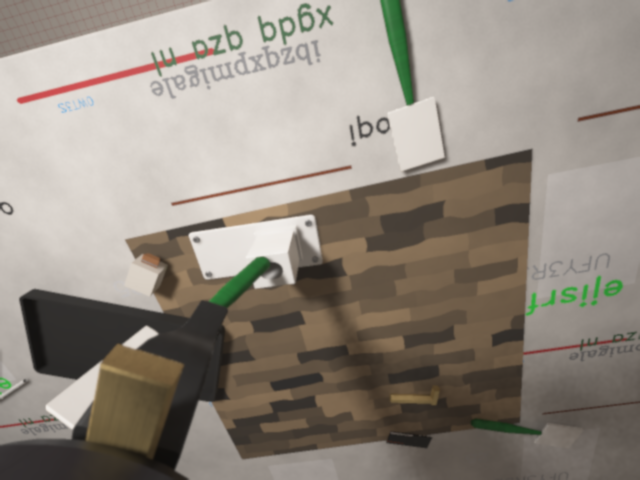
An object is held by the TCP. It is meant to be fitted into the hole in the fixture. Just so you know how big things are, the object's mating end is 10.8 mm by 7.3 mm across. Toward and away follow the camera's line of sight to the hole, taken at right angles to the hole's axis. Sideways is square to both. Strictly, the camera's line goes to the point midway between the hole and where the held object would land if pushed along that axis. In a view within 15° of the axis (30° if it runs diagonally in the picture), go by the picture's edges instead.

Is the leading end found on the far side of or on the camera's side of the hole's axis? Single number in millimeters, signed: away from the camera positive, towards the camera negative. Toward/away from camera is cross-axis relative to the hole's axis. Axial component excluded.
-7
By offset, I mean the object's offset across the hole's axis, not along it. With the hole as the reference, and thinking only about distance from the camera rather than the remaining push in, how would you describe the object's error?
Closer to the camera than the target
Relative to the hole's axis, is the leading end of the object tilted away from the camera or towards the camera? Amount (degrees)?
towards, 11°
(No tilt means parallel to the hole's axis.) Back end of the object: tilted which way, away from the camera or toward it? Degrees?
Away from the camera, 11°
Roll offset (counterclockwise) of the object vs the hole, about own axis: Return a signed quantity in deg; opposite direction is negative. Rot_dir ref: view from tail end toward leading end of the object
-33
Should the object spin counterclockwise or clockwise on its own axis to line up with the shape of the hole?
counterclockwise
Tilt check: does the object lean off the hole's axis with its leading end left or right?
right
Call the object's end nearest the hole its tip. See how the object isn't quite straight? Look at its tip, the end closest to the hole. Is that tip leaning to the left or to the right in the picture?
Right
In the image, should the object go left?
No
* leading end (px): (265, 259)
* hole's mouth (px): (270, 270)
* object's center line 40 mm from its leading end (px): (227, 296)
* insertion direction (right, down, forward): [0.02, -0.40, 0.92]
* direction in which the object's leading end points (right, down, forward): [0.36, -0.43, 0.83]
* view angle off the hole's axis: 31°
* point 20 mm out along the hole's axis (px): (265, 287)
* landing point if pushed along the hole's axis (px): (266, 258)
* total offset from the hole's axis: 9 mm
